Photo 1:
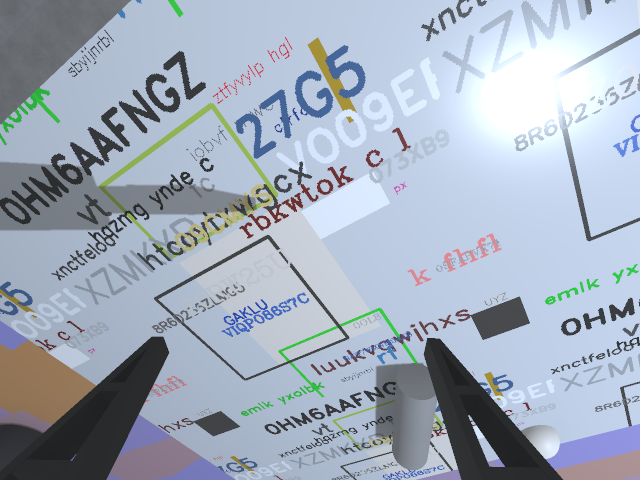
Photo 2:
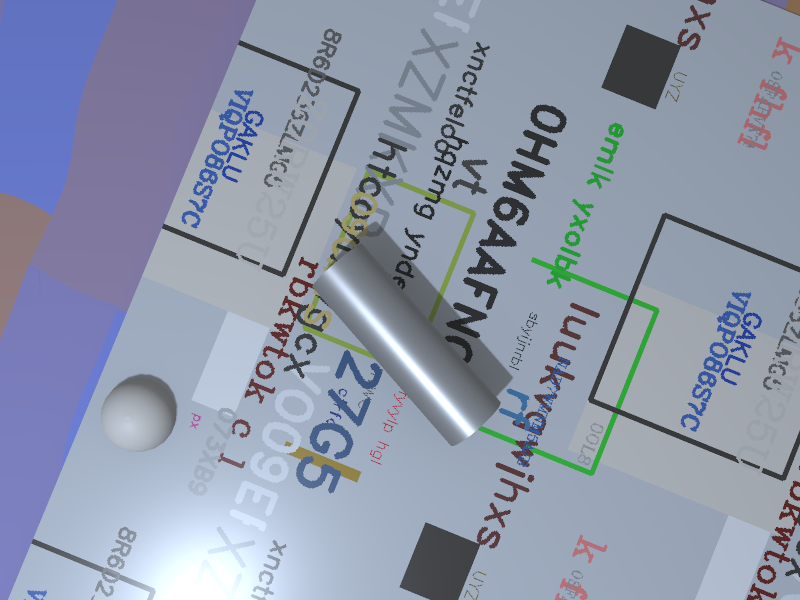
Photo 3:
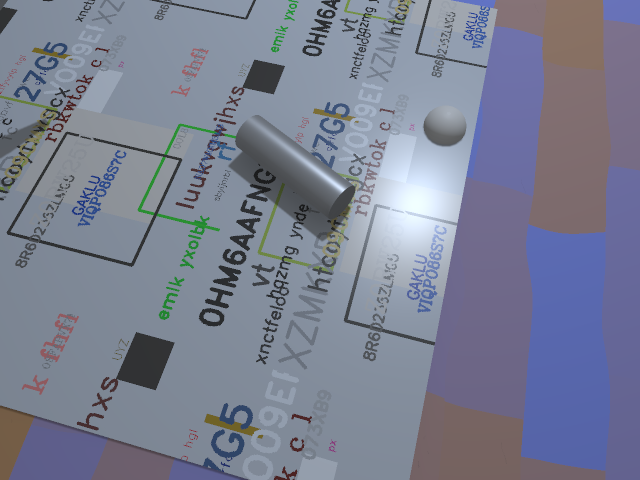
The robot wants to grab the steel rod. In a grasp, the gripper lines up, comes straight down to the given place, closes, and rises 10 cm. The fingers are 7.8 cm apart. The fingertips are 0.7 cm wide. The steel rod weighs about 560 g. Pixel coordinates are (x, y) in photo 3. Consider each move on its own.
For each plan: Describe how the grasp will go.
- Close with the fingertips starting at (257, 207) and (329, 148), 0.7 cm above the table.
It's held firmly, and lifts cleanly.
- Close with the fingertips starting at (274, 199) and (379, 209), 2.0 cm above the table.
It slips out as the fingers close.
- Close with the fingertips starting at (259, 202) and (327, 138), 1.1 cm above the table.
It's held firmly, and lifts cleanly.
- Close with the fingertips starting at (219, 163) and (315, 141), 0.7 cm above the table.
It swings in the fingers, since they grip too far from its center of mass.
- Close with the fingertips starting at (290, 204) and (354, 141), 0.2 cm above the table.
It's held firmly, and lifts cleanly.
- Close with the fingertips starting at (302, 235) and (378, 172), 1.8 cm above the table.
It slips out of the fingers as they lift.
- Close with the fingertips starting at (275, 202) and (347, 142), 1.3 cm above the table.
It's held firmly, and lifts cleanly.
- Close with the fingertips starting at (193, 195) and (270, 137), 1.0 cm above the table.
A finger hits the steel rod on the way in.
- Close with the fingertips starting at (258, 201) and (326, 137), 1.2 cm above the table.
It's held firmly, and lifts cleanly.
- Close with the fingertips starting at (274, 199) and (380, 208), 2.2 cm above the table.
It slips out as the fingers close.
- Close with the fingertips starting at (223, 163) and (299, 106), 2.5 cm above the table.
It slips out of the fingers as they lift.
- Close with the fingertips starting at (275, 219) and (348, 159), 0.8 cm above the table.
It's held firmly, and lifts cleanly.
